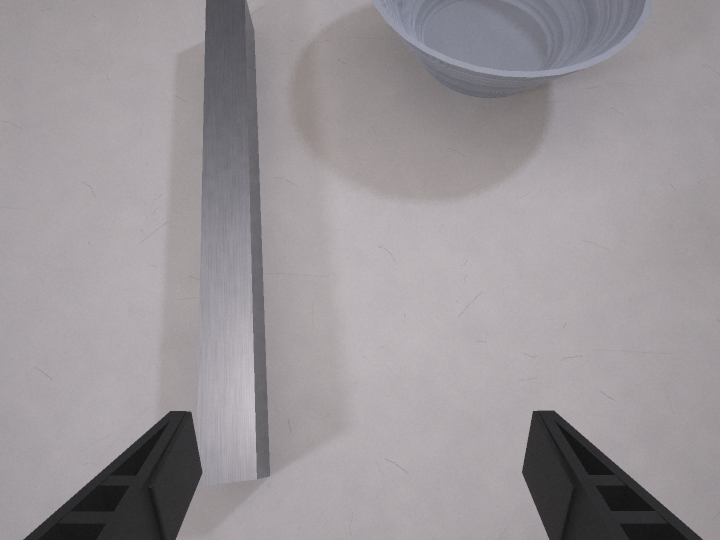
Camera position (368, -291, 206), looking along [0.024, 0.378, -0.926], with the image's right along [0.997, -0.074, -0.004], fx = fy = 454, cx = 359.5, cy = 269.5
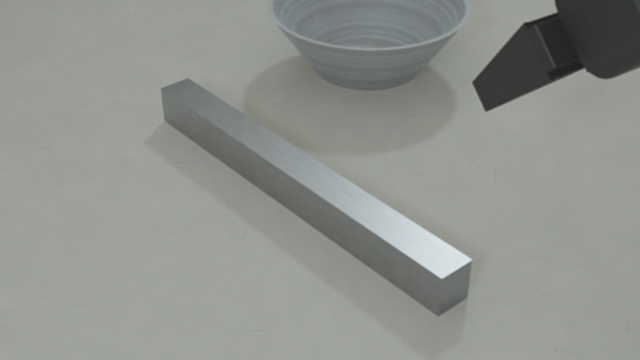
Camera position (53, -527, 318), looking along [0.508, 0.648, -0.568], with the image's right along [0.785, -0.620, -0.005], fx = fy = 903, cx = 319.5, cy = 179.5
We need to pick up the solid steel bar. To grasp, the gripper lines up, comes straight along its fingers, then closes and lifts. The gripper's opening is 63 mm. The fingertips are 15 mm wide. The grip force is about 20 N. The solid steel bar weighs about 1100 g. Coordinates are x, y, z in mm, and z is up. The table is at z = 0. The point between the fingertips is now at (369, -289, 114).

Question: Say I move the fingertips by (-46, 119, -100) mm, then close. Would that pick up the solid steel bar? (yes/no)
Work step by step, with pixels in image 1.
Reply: Open fingertips: (187, 197) and (315, 196)
Their height above the table: 13 mm
Way in: clear.
The fingers overlap it by 25 mm from their tips.
Width at the pads: 24 mm
Once gripped, the pads press on it about 5° from head-on.
Weight: about 1100 g
Center of mass: (232, 197)
The pads can hold that.
Answer: yes

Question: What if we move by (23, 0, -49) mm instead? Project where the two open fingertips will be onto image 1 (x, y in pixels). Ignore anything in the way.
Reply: (332, 440) and (548, 440)

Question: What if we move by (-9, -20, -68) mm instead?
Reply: (237, 519) and (438, 518)

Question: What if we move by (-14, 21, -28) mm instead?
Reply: (185, 365) and (423, 365)

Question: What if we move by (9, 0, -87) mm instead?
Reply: (301, 446) and (471, 446)

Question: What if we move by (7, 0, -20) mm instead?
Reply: (258, 442) and (529, 442)

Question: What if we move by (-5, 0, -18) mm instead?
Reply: (200, 446) and (476, 446)

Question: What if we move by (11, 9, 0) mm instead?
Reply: (257, 389) and (572, 389)

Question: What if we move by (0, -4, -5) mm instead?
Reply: (204, 466) and (523, 466)
